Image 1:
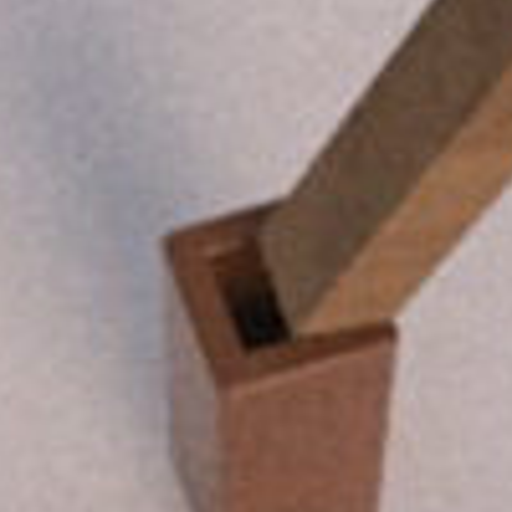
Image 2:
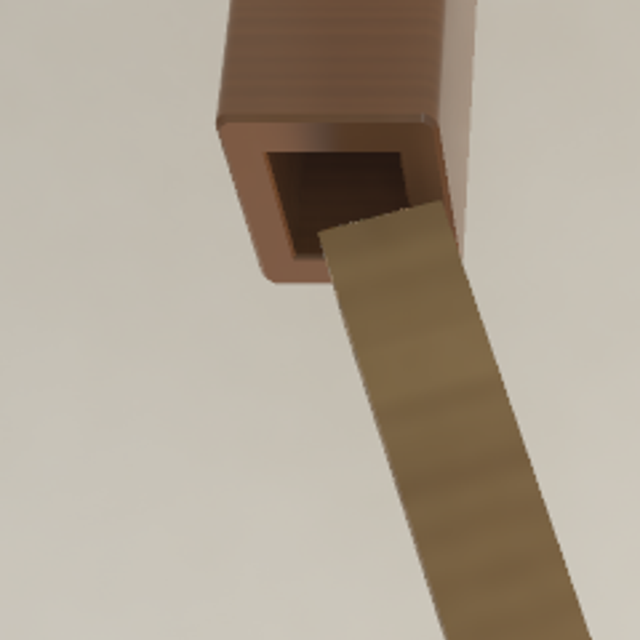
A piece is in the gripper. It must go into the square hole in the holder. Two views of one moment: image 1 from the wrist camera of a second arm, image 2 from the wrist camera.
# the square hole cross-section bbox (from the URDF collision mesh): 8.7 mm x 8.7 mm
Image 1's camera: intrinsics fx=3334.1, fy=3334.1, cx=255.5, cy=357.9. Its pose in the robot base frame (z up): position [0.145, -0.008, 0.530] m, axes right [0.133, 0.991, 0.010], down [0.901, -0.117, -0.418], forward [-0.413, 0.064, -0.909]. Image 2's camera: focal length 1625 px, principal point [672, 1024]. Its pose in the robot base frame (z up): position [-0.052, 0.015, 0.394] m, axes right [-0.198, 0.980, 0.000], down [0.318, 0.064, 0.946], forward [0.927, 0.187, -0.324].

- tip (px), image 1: [324, 279]
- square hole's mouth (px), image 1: [280, 286]
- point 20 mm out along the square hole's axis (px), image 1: [284, 160]
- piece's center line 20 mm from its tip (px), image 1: [424, 153]
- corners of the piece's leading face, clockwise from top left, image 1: [255, 237], [355, 220], [392, 321], [291, 339]
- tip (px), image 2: [388, 257]
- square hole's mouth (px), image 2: [345, 208]
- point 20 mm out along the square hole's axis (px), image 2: [325, 451]
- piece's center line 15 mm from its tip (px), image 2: [449, 440]
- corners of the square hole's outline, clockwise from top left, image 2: [266, 155], [398, 155], [418, 257], [295, 257]
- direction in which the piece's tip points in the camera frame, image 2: [-0.31, -0.92, 0.23]
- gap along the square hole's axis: 3 mm
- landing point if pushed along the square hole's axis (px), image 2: [390, 227]
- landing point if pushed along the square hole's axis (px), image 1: [323, 294]
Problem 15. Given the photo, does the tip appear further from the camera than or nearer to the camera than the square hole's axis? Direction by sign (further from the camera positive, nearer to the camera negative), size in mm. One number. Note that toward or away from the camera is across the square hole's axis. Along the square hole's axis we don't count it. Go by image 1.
-1
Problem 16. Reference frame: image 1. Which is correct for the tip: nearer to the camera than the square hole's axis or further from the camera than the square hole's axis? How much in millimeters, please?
nearer, 1 mm
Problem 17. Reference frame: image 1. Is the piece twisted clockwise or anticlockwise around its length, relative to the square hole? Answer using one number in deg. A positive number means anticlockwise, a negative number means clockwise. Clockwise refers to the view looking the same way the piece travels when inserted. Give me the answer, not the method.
0.0
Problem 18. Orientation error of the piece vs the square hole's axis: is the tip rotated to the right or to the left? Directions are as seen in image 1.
left
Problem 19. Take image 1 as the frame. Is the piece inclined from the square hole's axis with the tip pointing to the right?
no
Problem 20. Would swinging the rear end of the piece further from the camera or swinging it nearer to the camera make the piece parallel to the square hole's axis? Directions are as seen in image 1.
nearer
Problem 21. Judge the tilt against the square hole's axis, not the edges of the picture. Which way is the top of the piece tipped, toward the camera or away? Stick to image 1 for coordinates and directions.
away
